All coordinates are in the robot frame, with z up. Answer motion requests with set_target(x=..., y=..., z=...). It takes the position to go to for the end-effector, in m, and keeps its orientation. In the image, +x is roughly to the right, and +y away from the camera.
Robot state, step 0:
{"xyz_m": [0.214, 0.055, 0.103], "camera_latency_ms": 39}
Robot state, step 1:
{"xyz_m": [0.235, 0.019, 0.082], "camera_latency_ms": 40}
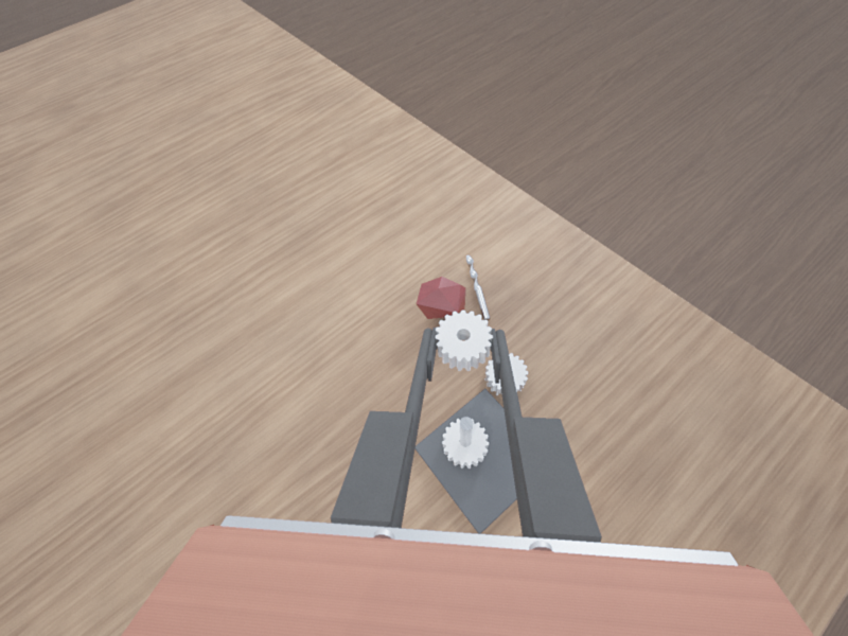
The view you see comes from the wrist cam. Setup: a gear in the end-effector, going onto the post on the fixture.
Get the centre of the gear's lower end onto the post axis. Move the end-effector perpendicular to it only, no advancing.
set_target(x=0.232, y=-0.018, z=0.082)
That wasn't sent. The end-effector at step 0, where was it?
[0.214, 0.055, 0.103]
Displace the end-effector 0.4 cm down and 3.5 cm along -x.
set_target(x=0.200, y=0.019, z=0.078)
